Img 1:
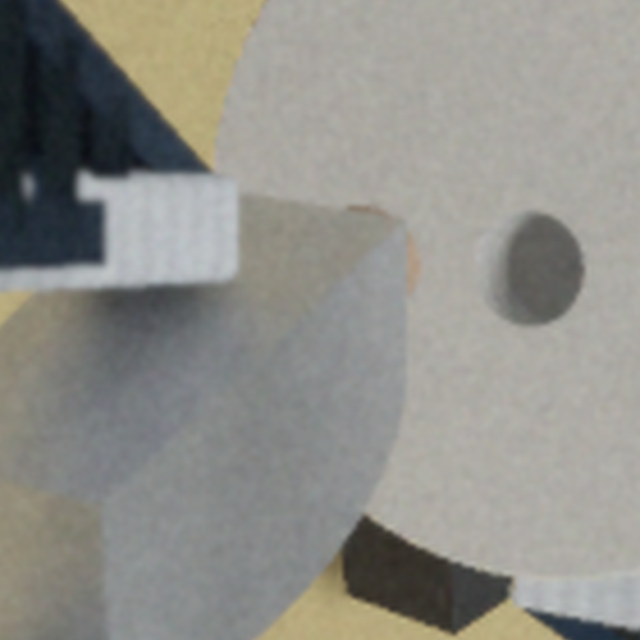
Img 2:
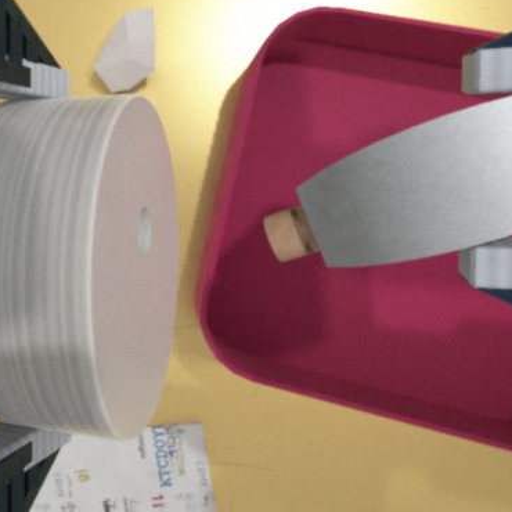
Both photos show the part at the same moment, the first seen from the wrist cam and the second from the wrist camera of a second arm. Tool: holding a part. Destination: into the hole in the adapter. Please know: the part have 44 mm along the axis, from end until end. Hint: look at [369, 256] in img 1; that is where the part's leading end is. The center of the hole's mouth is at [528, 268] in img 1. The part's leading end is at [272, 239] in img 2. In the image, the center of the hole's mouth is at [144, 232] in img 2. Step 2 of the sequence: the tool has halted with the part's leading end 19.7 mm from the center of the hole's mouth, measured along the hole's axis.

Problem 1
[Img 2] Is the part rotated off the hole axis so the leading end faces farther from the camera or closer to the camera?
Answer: Farther
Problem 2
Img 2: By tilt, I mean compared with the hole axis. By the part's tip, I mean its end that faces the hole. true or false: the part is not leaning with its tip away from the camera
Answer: false
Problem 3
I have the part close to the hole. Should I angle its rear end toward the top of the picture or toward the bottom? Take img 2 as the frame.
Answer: Bottom
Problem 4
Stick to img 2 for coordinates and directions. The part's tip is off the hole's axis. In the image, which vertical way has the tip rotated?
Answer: Down
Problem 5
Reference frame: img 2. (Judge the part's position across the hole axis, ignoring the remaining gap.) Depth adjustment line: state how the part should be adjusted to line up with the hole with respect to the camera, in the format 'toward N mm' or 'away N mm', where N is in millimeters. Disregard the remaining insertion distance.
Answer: toward 3.2 mm
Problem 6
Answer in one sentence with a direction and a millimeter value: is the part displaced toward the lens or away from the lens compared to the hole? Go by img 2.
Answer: It is displaced 3.2 mm away from the lens.
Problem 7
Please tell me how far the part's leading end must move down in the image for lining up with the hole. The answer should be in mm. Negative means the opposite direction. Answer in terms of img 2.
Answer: -0.6
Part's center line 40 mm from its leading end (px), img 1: [56, 548]
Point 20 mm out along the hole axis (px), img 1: [409, 275]
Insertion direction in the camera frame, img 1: [0.55, 0.00, 0.83]
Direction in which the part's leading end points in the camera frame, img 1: [0.50, -0.36, 0.79]
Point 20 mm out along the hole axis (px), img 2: [273, 236]
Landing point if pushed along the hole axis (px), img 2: [149, 236]
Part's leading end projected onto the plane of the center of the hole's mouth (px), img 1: [490, 252]
